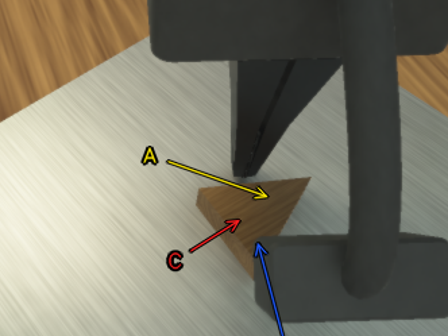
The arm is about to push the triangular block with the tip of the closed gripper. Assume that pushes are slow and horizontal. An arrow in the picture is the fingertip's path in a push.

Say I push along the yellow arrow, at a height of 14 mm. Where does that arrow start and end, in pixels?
From [168, 161] to [266, 196]

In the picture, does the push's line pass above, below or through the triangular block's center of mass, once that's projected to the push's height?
Above it

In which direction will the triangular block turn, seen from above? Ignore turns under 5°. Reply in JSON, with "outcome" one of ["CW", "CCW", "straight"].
{"outcome": "CW"}
